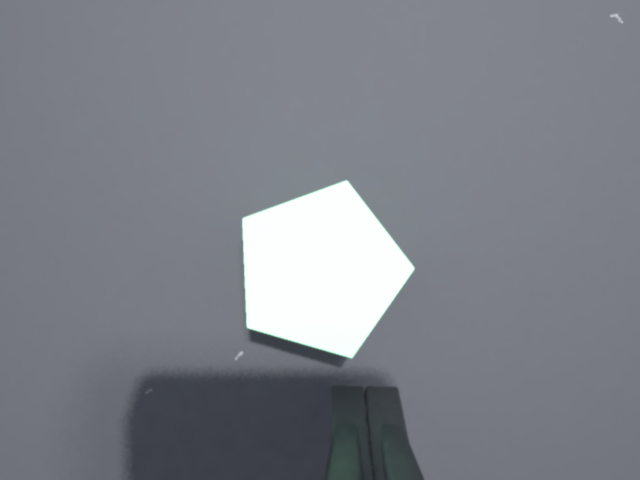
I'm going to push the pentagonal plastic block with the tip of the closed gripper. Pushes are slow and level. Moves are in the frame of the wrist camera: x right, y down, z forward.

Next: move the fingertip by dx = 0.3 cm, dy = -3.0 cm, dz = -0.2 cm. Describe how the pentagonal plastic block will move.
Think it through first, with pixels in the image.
The push goes from (364, 396) to (377, 285).
In the image, it goes mostly up.
The center of mass is at (321, 266).
The push's line passes right of the center of mass.
Pushing up, right of the center of mass, turns it counterclockwise.
Answer: It slides, and turns counterclockwise by about 25° (seen from above).
